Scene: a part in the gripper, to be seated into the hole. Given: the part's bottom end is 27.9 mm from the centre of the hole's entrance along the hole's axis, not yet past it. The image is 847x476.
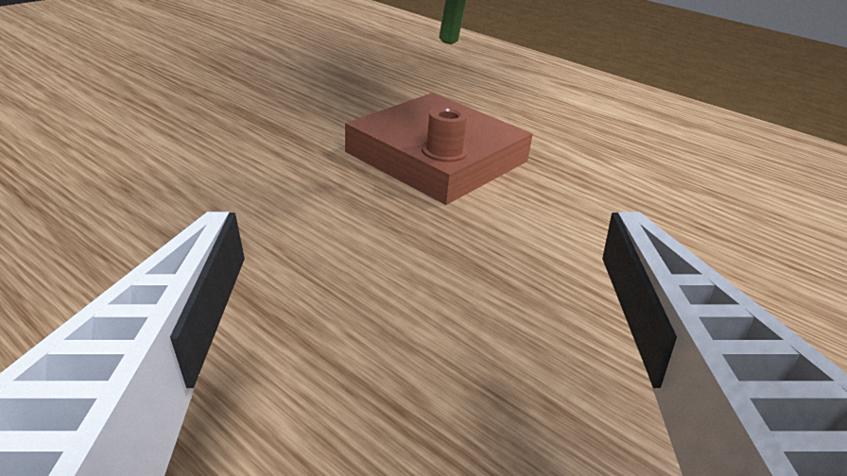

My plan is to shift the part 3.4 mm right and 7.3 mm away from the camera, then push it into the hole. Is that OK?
Not yet. That move goes the wrong way. Tilt the part's tail end 4.5° left, pivoting on its lower end. Shift the part 3.4 mm right and 7.3 mm towards the camera. Then slide it straight in.
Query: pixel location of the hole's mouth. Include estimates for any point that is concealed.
(448, 113)
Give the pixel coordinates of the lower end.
(448, 41)
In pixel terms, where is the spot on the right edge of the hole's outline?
(458, 114)
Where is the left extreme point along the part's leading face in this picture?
(441, 40)
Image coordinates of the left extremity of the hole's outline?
(438, 112)
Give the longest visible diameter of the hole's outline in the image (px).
20 px
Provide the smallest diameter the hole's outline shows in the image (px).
8 px
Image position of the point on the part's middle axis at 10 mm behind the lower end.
(452, 17)
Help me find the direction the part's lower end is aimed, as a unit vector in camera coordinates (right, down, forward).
[-0.16, 0.80, 0.58]
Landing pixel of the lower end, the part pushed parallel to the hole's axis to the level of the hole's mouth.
(441, 106)
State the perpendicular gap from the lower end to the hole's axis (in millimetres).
8.0 mm
